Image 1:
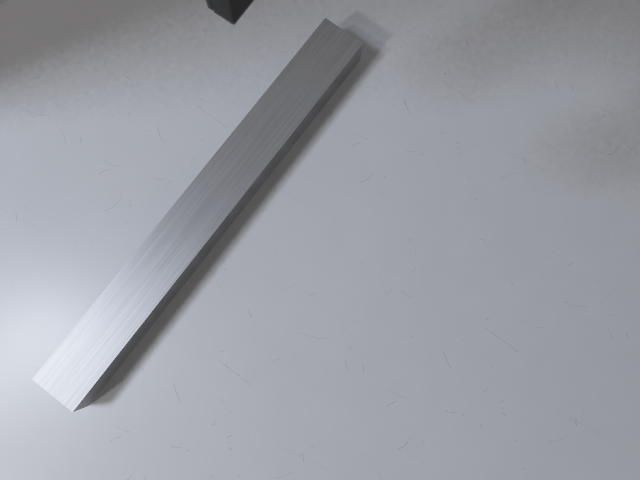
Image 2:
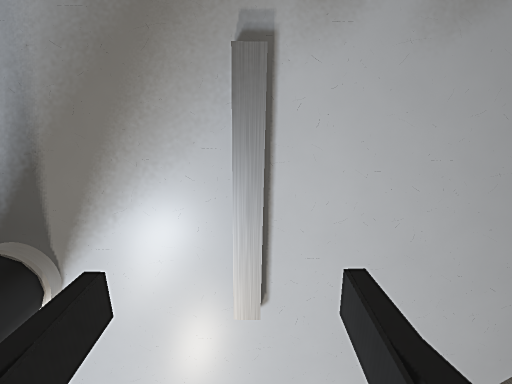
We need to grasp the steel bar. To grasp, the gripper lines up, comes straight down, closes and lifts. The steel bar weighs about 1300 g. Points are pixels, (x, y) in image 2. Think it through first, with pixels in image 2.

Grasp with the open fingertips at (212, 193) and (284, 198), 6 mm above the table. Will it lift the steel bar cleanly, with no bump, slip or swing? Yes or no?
Way in: clear.
The fingers overlap it by 14 mm from their tips.
Width at the pads: 30 mm
Once gripped, the pads press on it head-on.
Weight: about 1300 g
Center of mass: (248, 198), 1 mm horizontally from the middle of where it's gripped
The pads can hold that.
Answer: Yes
